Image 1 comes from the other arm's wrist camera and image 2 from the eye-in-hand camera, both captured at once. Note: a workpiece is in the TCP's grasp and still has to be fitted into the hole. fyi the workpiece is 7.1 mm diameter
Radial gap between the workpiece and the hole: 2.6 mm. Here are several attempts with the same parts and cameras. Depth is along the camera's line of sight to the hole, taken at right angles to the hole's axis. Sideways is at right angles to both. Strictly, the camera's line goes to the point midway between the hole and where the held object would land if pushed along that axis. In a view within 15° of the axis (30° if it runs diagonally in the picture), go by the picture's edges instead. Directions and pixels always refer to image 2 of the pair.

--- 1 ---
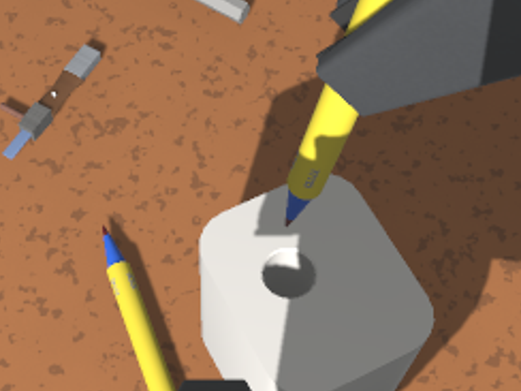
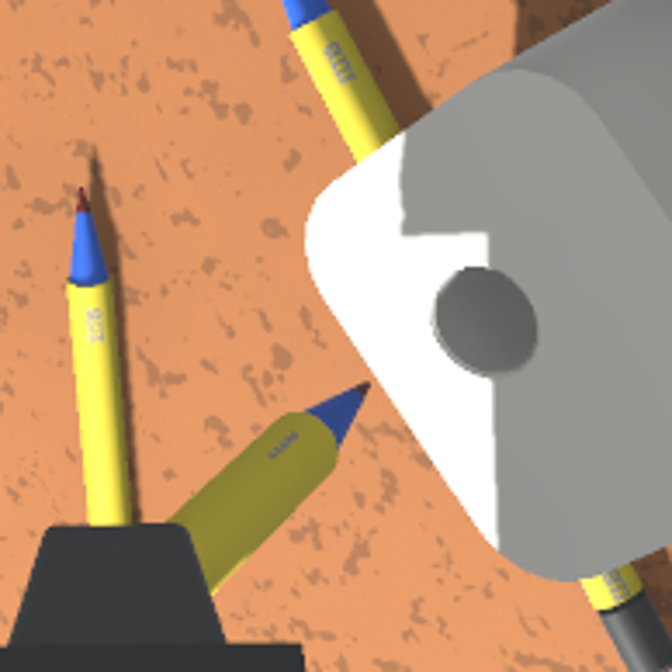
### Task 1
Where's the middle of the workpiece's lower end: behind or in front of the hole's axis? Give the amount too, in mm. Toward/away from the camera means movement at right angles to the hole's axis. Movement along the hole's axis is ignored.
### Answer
behind, 2 mm

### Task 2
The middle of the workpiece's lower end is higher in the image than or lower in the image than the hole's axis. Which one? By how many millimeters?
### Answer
higher, 2 mm

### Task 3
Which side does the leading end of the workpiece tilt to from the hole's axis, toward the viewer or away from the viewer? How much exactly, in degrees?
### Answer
away, 7°

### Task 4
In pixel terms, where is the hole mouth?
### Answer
[482, 321]

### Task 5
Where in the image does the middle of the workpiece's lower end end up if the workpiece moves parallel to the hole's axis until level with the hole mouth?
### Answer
[461, 314]

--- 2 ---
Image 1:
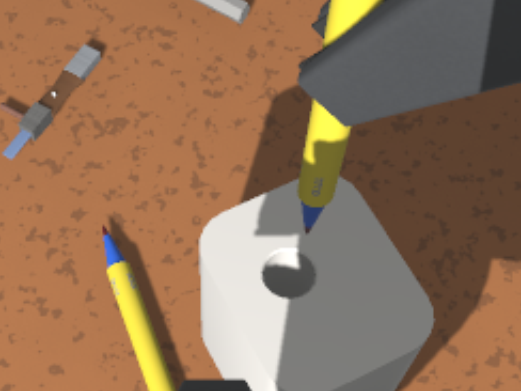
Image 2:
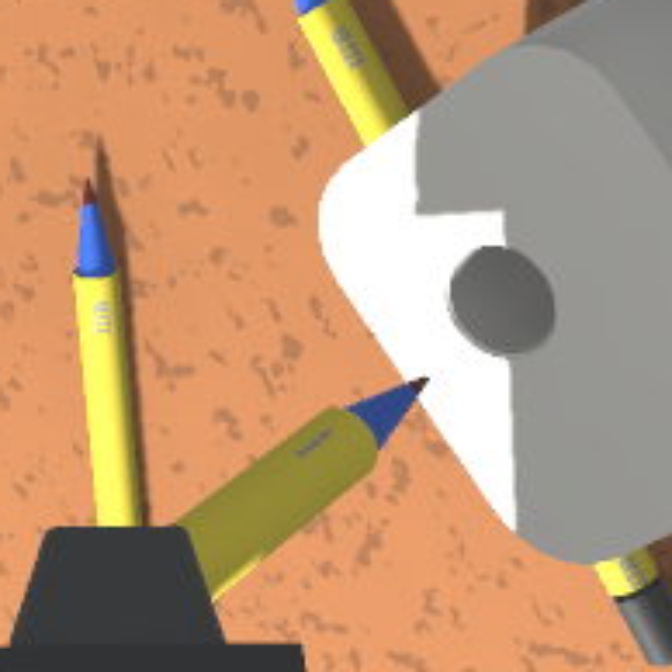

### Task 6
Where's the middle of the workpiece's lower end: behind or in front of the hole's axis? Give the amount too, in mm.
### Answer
in front, 1 mm

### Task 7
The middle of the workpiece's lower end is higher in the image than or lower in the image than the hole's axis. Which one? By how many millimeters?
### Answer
lower, 2 mm

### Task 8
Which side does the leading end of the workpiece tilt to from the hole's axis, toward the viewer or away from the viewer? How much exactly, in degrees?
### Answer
0°

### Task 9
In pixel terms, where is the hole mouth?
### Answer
[499, 301]

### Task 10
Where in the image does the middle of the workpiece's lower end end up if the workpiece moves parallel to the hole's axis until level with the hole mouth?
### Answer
[516, 308]

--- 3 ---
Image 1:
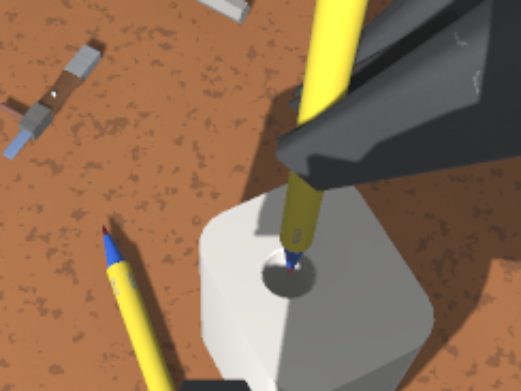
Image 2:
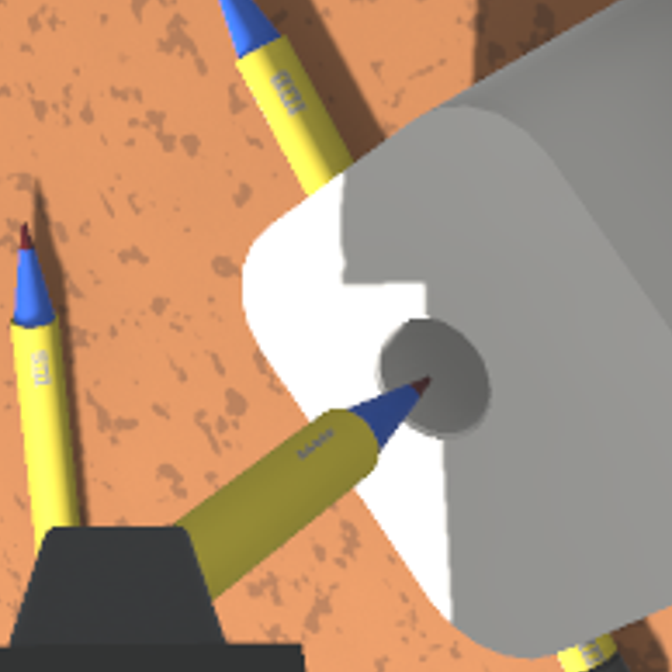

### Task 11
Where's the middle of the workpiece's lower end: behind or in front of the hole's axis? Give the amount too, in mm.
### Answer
0 mm

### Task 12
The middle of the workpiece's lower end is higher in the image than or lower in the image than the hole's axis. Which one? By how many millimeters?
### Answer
0 mm

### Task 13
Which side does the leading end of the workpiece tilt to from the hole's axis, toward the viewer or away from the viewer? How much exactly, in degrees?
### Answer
0°

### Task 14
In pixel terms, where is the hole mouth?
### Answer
[430, 378]

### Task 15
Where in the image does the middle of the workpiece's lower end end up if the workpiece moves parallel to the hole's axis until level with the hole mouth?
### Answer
[430, 378]

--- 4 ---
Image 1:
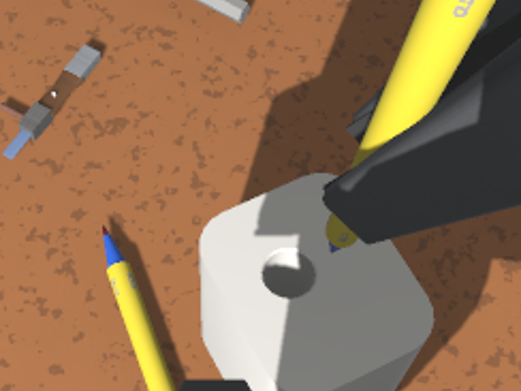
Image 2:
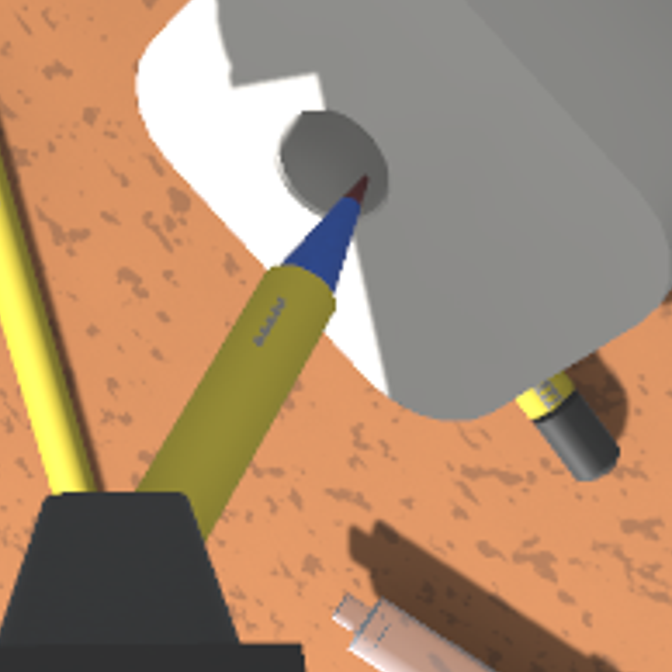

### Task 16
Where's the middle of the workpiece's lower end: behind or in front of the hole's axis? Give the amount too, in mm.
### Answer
in front, 9 mm

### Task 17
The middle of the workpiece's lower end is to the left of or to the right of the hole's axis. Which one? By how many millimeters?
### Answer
right, 3 mm

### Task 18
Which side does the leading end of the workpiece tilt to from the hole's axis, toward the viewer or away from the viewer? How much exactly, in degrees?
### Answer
toward, 7°

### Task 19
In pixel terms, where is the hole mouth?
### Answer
[330, 166]

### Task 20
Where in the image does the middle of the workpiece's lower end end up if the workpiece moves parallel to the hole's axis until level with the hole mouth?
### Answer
[400, 142]
